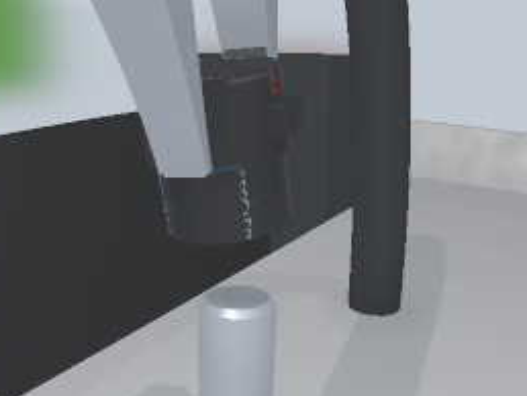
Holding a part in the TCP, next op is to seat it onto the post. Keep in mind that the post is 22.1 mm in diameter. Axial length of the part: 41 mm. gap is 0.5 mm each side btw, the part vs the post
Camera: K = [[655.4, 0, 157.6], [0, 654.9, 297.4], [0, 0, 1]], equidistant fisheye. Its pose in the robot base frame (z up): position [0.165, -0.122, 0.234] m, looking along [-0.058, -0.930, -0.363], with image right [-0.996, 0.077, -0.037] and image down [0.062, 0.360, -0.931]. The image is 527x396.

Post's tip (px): [237, 296]
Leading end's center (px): [229, 219]
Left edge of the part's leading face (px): [168, 227]
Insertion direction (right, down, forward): [0.04, 0.93, 0.36]
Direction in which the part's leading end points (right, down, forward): [0.17, 0.88, 0.45]
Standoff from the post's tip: 21.7 mm
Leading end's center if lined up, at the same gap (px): [237, 220]
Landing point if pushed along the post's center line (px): [229, 295]
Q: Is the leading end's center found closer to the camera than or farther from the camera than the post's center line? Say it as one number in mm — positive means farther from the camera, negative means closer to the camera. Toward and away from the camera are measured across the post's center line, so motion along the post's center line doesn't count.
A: 1.2
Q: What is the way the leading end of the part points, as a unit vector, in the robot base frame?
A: [-0.14, -0.09, -0.99]
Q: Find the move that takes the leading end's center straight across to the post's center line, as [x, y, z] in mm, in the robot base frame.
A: [-1.9, 1.6, 0.0]
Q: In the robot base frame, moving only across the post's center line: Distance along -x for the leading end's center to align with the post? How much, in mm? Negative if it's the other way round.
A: 1.9
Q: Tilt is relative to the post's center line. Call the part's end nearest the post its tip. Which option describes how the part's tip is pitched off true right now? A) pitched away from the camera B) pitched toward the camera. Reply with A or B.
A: A
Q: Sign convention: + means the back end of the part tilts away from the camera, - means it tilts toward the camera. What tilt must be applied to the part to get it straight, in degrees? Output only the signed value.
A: +6
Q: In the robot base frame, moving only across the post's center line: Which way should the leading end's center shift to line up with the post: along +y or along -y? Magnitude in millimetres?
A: +y, 1.6 mm
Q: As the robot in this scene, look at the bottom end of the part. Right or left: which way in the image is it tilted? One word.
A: right
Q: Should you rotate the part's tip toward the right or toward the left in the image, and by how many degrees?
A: Toward the left, 7°
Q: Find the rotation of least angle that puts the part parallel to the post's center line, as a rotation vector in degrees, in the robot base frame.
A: [5, -8, 0]
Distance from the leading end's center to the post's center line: 2.5 mm
